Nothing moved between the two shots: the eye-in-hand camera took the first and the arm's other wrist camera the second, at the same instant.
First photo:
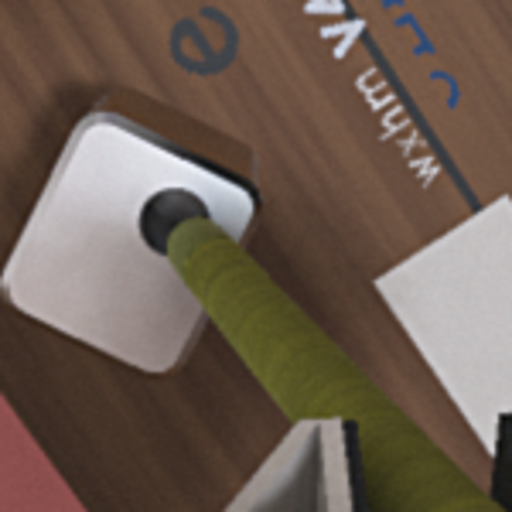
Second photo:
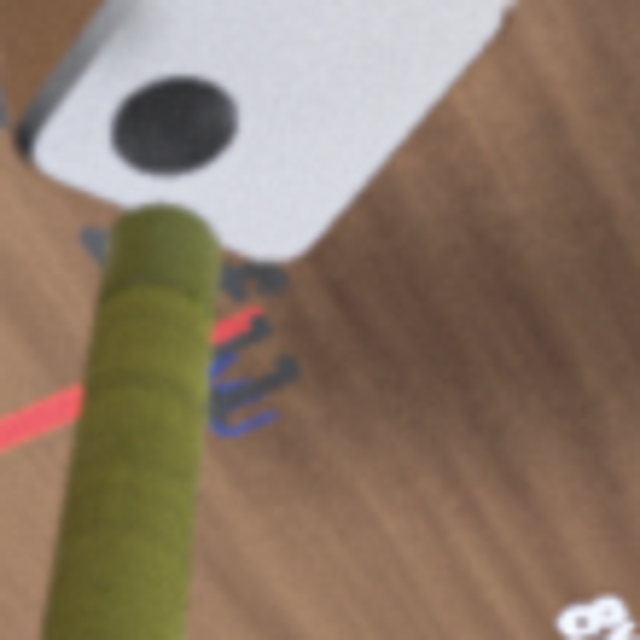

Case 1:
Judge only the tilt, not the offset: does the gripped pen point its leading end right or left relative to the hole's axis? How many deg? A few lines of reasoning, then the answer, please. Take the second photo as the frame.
Leading end at (164, 240)
30 mm back along its center line: (128, 514)
If it were straight, that would be at (252, 550)
The difference has a component of 108.0 px left
At about 15.82 px/mm, that's 108.0 / 15.82 = 6.8 mm
Its back end leans asin(6.8 / 30) = 13° that way, so its leading end points right
Answer: right, 13°
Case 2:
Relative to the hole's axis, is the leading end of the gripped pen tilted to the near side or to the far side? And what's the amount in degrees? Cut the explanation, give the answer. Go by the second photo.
far side, 9°
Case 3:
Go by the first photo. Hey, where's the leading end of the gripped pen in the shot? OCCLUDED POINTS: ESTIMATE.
(195, 245)
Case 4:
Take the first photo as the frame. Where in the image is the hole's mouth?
(174, 222)
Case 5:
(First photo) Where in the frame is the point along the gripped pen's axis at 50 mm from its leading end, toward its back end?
(316, 384)
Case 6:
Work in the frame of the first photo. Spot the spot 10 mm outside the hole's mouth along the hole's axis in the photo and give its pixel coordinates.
(171, 237)
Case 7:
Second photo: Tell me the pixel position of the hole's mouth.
(174, 127)
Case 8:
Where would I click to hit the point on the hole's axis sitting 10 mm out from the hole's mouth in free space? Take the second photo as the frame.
(199, 208)
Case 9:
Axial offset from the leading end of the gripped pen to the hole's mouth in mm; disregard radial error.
14.0 mm
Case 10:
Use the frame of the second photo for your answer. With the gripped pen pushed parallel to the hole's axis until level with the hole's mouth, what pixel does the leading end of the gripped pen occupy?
(131, 125)
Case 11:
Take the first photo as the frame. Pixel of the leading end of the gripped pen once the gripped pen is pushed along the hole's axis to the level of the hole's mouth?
(198, 224)
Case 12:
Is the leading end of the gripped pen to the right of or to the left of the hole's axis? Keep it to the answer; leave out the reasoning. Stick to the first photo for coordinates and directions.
right
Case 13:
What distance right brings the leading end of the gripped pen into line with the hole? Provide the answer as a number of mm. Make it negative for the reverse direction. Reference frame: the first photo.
-3.4
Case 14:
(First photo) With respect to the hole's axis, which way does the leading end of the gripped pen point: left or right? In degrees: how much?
left, 15°
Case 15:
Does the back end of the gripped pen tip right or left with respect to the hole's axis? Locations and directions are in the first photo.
right
